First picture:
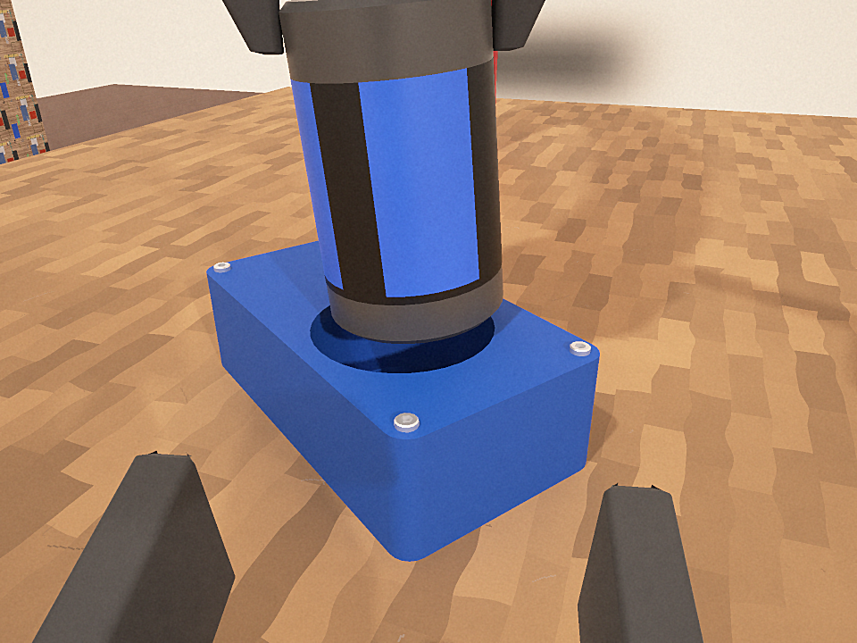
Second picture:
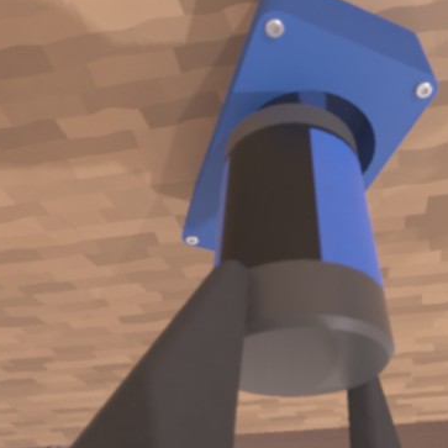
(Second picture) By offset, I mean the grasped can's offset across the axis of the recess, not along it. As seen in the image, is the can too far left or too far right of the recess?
Too far left
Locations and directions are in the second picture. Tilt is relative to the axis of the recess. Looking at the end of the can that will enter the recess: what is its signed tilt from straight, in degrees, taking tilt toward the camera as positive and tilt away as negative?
3.9°
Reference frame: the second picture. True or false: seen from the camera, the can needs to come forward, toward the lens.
False
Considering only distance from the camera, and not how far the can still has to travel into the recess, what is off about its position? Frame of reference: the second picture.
It is too close to the camera
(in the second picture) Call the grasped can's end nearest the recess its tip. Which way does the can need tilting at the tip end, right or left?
Right
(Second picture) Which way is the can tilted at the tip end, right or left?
Left
